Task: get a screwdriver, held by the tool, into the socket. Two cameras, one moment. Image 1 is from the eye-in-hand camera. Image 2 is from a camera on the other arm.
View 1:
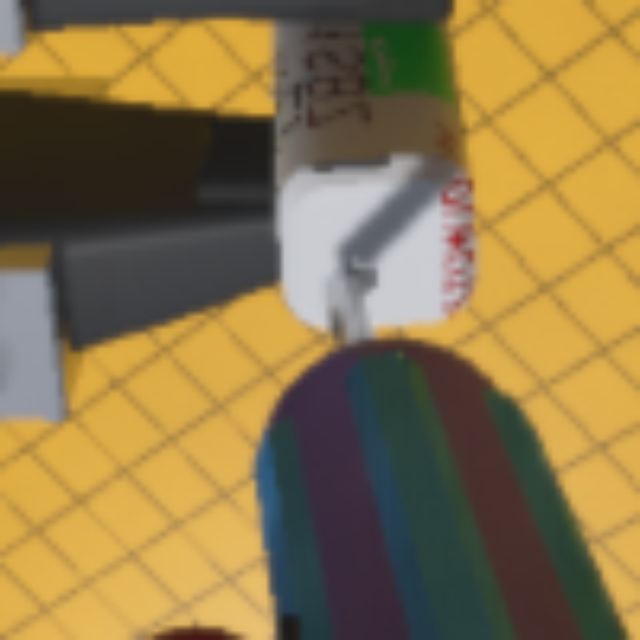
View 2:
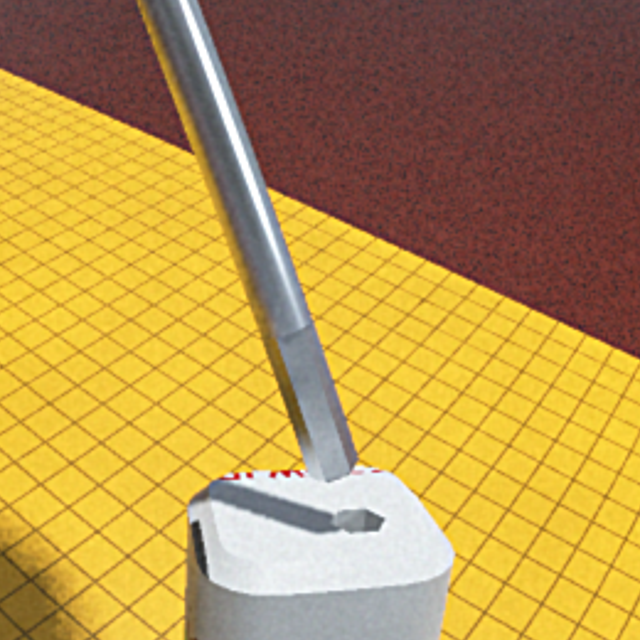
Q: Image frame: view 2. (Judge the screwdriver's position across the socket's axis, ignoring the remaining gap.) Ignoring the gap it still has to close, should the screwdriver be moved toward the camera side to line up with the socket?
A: No
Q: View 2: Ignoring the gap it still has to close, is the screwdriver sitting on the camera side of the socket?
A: Yes
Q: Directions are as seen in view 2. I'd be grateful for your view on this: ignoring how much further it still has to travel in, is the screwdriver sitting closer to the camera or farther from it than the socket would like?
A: closer
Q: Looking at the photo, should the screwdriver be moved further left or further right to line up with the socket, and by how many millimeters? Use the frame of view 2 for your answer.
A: Further right, 1.8 mm
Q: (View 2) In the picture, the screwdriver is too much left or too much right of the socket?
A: Too much left
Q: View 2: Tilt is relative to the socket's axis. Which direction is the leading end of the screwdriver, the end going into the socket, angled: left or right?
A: right
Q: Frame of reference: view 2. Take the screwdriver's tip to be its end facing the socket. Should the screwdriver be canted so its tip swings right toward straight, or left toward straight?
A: Left
